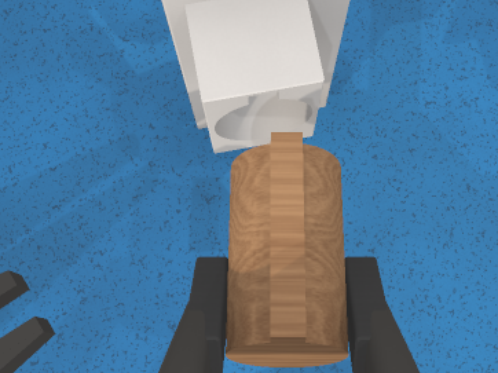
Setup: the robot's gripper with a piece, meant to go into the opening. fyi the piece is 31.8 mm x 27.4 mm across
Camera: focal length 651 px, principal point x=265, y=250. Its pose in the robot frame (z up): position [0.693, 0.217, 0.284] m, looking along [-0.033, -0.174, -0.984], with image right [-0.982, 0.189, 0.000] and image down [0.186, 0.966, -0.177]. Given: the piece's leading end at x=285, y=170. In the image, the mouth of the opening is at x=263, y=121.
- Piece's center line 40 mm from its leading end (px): x=286, y=327
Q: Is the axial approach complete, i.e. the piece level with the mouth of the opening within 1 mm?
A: No
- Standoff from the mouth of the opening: 20.8 mm
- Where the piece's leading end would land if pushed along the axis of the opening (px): x=270, y=93
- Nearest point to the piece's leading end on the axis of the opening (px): x=277, y=191
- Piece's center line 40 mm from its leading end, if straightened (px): x=317, y=329
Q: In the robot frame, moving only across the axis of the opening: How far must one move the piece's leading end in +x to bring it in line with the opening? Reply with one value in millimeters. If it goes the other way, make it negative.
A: 1.8
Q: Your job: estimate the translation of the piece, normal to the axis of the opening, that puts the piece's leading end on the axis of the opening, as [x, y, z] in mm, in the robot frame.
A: [1.8, 0.0, -18.3]
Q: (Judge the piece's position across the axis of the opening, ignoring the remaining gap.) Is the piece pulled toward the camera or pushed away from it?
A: pulled
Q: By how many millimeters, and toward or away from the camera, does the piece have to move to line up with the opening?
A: 18.1 mm away from the camera.
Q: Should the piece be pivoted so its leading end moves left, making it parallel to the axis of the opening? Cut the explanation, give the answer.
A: Yes
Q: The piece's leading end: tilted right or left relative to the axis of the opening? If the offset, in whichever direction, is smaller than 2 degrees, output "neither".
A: Right
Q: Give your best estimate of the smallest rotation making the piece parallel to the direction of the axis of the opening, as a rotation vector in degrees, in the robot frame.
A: [-11, 0, 11]
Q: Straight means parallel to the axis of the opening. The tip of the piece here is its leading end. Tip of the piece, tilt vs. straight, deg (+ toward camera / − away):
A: -12°
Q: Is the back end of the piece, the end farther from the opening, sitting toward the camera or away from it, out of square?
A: Toward the camera
